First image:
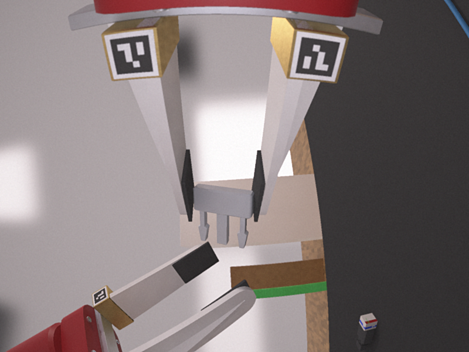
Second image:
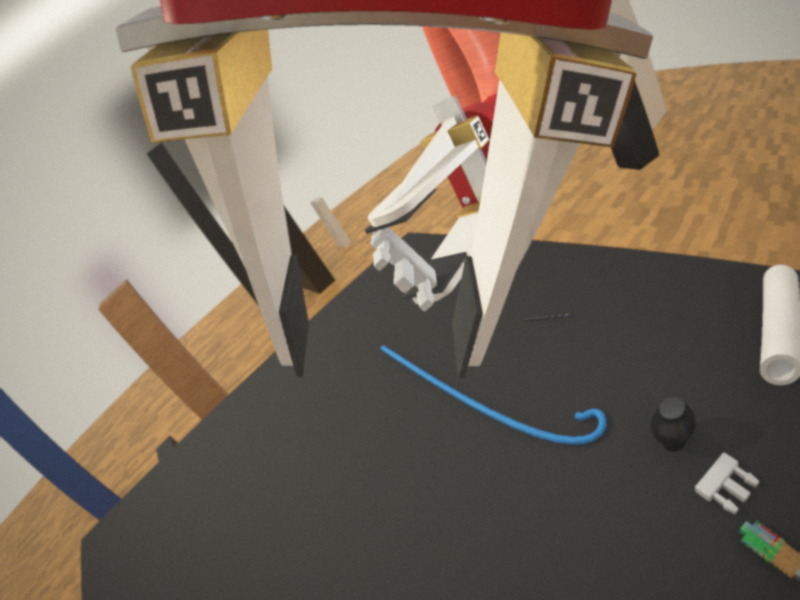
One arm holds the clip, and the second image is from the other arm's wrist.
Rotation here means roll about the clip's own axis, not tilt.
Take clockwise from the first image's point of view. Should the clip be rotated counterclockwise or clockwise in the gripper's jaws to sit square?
Counterclockwise
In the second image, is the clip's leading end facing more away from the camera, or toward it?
Toward
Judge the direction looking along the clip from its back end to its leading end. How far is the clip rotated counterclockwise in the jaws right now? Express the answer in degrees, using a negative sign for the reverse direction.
-18
